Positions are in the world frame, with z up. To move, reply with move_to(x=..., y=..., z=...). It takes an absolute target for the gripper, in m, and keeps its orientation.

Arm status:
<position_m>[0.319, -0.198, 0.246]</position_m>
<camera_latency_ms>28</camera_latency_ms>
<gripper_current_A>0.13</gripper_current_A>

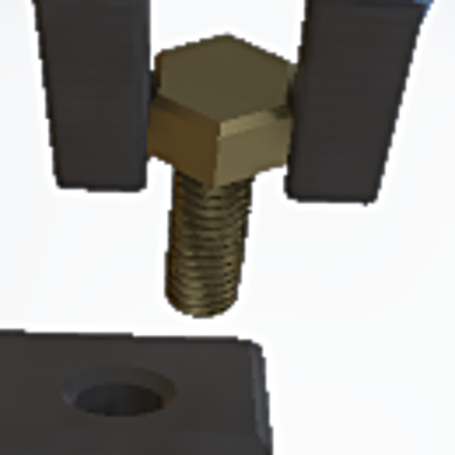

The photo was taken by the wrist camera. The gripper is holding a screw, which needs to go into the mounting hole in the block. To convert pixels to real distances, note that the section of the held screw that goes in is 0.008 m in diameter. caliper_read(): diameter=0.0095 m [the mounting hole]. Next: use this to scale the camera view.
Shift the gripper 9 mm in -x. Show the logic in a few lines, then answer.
Now at [0.319, -0.198, 0.246]
Move by [-0.009, 0.000, 0.000]
x: 0.319 - 0.009 = 0.310
y: -0.198 + 0.000 = -0.198
z: 0.246 + 0.000 = 0.246
Final answer: move_to(x=0.310, y=-0.198, z=0.246)
